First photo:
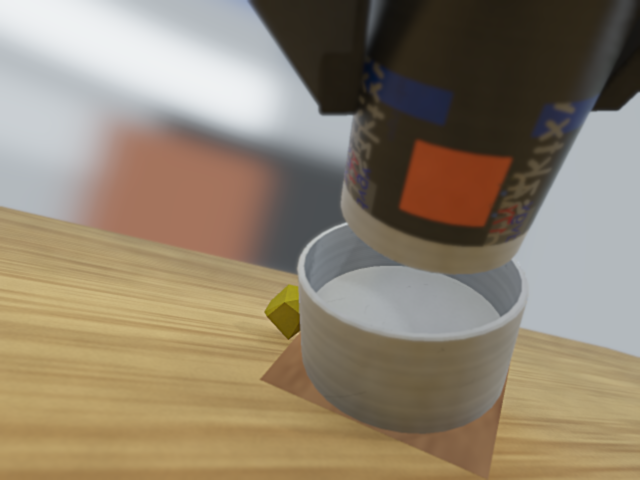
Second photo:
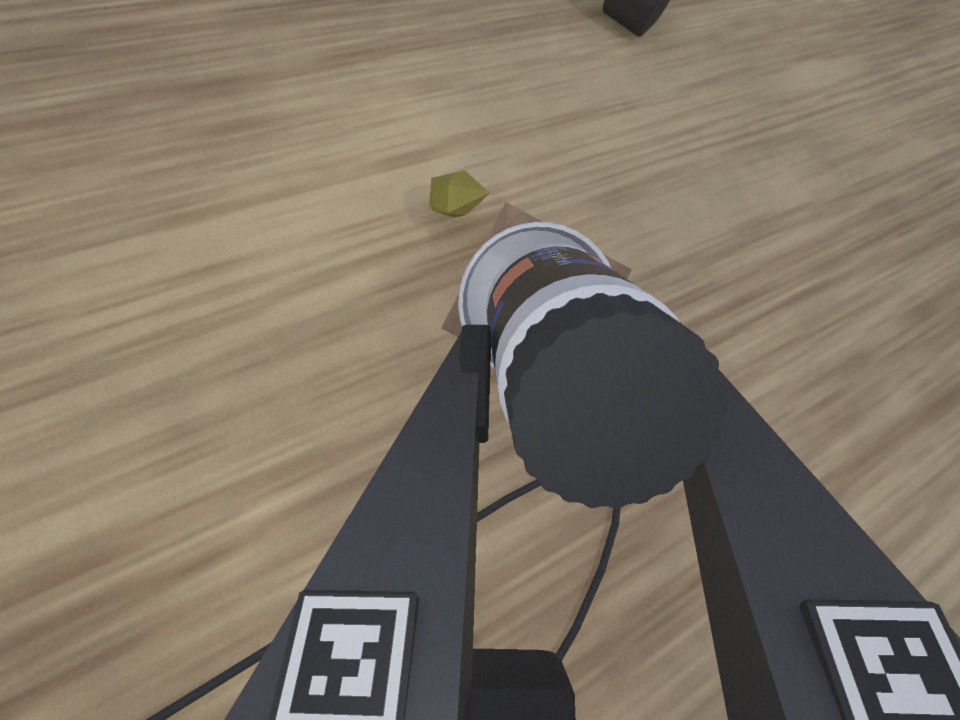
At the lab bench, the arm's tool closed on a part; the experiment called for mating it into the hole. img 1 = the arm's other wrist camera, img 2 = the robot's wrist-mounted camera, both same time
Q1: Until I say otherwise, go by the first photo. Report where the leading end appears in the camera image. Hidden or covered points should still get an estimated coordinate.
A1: x=427, y=219

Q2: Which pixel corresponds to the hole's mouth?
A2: x=408, y=263

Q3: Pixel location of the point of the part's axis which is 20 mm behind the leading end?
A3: x=455, y=126

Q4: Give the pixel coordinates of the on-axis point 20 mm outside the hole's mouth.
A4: x=417, y=174

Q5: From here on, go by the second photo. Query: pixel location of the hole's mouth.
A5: x=537, y=304

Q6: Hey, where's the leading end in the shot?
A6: x=549, y=307

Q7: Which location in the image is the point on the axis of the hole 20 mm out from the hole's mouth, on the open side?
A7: x=541, y=309

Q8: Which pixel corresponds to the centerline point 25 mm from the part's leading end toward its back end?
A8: x=567, y=335

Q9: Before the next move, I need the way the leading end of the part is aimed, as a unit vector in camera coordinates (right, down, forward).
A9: [-0.04, -0.35, 0.94]

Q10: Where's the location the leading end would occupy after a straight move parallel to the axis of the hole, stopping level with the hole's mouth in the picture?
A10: x=547, y=304

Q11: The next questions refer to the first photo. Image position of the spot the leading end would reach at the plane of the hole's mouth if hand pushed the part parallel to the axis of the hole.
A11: x=421, y=263

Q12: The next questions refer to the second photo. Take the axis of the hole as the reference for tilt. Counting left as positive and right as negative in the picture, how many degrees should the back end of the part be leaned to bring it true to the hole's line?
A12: 5.8°

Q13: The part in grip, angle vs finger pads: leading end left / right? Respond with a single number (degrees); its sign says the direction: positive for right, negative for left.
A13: -5.5

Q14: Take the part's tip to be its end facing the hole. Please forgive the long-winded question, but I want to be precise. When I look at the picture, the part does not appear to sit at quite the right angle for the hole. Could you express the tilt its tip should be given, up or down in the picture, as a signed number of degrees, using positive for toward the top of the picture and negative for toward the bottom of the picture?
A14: -10.8°

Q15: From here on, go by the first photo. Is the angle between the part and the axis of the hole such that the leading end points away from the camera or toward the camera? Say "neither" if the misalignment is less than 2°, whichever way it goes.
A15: Away
